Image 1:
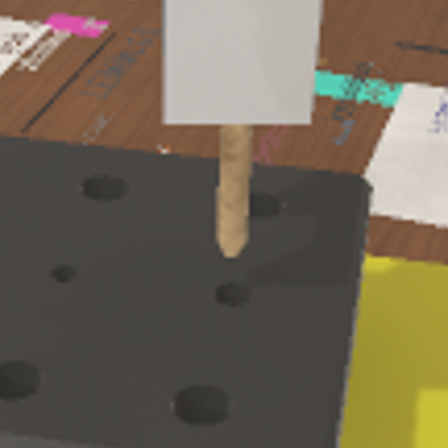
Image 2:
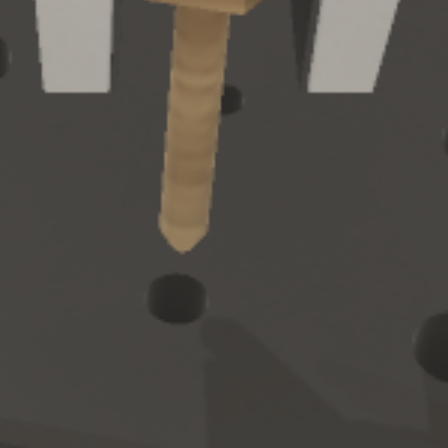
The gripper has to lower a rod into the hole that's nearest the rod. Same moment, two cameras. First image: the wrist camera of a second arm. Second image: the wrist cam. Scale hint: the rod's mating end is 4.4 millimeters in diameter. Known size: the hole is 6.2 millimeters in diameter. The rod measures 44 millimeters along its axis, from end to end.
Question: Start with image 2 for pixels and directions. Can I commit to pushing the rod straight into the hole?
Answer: Yes. It's lined up and straight, so push it straight in.
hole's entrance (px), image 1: [233, 294]
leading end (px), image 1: [231, 253]
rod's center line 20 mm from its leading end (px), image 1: [236, 136]
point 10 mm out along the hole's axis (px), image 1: [235, 239]
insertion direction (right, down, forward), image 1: [-0.02, 0.80, 0.60]
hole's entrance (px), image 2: [177, 298]
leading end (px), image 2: [182, 243]
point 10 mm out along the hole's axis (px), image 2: [183, 230]
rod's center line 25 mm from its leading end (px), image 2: [199, 48]
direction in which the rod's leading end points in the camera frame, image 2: [0.00, 0.56, 0.83]
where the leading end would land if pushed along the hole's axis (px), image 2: [177, 294]
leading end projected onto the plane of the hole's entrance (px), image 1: [229, 294]
